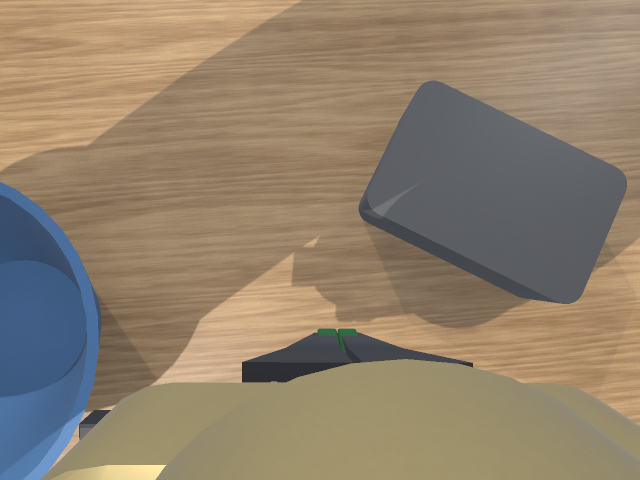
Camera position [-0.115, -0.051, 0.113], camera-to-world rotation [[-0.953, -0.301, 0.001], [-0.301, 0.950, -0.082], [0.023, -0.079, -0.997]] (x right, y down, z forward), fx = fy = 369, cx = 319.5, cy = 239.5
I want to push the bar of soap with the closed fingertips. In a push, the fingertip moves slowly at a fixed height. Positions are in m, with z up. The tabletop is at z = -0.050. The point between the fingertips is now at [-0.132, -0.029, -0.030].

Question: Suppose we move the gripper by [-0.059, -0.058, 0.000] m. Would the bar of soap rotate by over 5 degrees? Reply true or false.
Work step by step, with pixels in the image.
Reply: The push goes from [336, 339] to [524, 241].
In the image, it goes mostly right.
The center of mass is at [482, 196]. Projected to the push's height, it's at [490, 193].
The push's line passes below the center of mass.
Pushing right, below the center of mass, turns it counterclockwise.
Answer: true

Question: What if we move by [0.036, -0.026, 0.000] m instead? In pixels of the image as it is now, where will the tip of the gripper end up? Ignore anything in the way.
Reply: [267, 245]

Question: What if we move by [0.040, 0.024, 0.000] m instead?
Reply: [217, 369]

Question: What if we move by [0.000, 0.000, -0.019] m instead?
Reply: [333, 331]

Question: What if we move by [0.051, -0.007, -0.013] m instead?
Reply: [223, 279]

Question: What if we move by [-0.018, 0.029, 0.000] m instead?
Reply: [360, 430]
